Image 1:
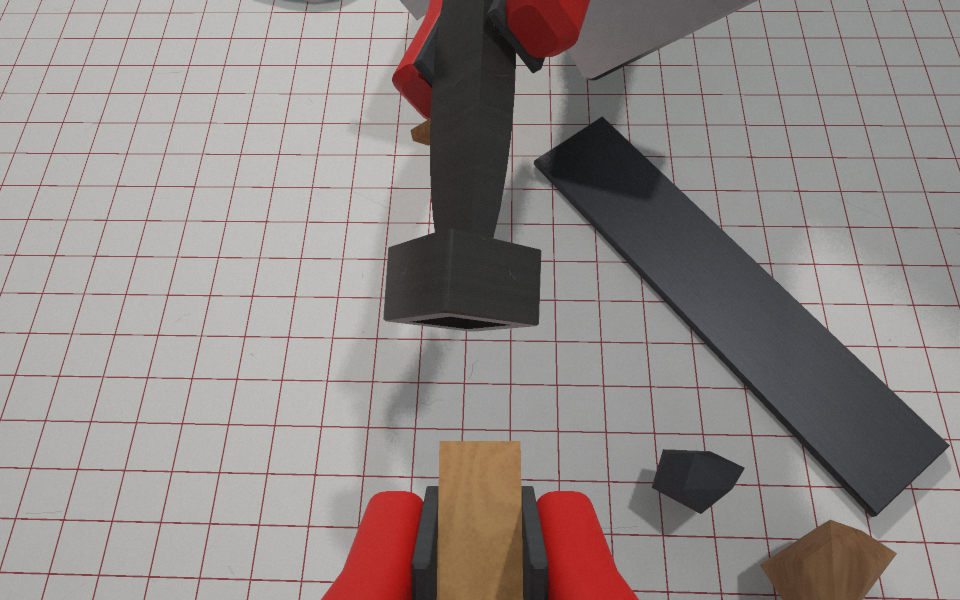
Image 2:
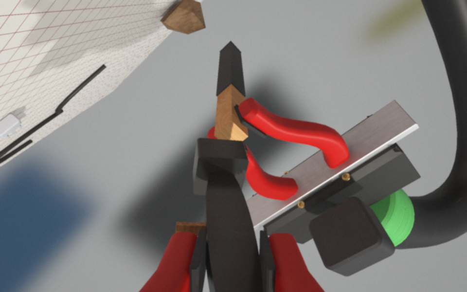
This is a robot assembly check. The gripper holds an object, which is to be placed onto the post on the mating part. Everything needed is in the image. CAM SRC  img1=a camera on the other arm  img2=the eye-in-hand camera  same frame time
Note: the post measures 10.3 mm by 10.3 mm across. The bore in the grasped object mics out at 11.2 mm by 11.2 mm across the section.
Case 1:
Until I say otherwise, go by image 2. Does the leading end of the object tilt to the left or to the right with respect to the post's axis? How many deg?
7° left

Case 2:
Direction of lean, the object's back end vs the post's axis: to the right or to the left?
Right

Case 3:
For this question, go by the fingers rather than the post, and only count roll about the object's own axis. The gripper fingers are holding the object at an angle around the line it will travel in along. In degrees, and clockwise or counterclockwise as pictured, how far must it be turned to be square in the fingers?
10 degrees, counterclockwise

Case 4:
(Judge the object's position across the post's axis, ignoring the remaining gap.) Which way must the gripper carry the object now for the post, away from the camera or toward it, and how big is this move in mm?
Away from the camera, 1 mm.

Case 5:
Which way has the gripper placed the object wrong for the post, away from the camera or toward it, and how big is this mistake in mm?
Toward the camera, 1 mm.

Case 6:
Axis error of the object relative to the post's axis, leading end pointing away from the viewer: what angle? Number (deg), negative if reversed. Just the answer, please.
-3

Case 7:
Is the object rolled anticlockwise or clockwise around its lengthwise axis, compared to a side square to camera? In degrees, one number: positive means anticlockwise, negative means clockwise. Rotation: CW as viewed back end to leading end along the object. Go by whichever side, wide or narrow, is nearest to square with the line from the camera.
-15

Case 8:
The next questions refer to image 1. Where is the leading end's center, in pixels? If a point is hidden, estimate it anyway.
x=459, y=323

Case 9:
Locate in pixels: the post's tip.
x=479, y=443

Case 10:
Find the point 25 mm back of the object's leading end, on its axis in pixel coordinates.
x=468, y=163

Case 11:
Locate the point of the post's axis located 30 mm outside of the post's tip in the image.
x=479, y=235

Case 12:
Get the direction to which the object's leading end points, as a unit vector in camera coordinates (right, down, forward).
[-0.05, 0.99, -0.15]

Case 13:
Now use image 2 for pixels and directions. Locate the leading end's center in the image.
x=217, y=157

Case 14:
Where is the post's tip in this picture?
x=231, y=136

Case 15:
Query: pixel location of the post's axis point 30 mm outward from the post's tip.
x=231, y=180

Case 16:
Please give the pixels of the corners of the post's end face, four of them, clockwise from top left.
x=214, y=135, x=231, y=121, x=248, y=136, x=230, y=150

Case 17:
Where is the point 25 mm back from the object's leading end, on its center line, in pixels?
x=224, y=206

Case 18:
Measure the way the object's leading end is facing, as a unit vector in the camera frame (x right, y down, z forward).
[-0.13, -0.59, 0.80]

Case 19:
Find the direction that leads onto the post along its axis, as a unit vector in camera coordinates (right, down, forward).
[-0.01, -0.54, 0.84]

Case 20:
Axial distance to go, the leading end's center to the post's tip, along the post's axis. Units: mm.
18 mm

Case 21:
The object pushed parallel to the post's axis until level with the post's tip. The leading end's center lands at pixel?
x=219, y=133

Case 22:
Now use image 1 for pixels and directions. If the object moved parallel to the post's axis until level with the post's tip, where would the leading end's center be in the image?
x=458, y=444
